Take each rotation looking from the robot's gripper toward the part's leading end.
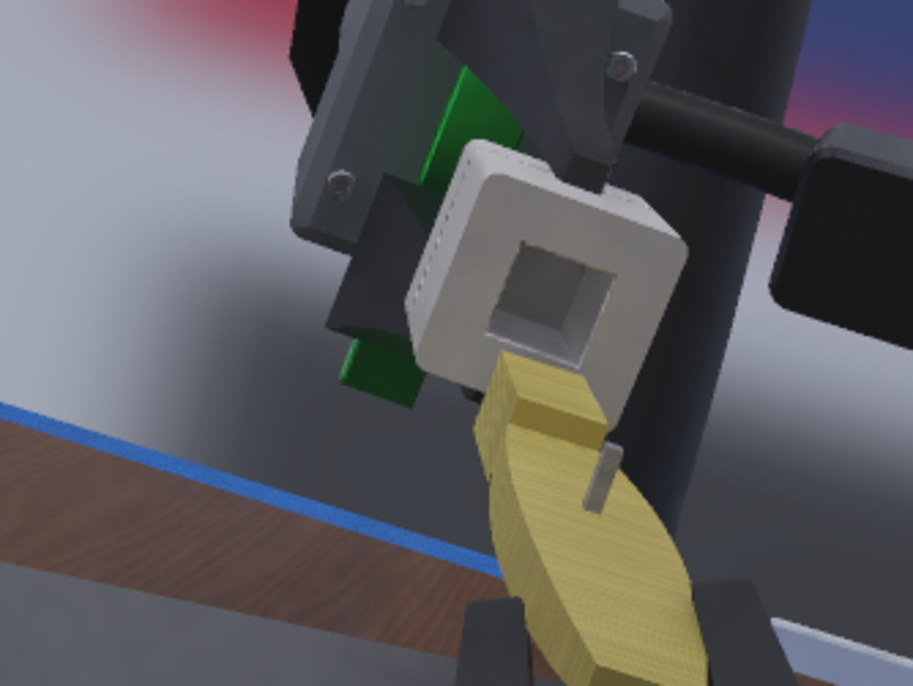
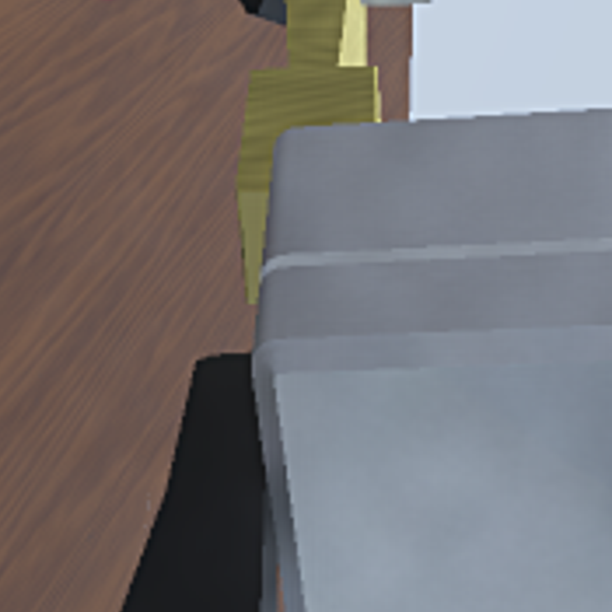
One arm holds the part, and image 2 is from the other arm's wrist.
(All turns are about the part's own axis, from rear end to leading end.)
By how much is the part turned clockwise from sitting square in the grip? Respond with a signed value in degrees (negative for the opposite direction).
26
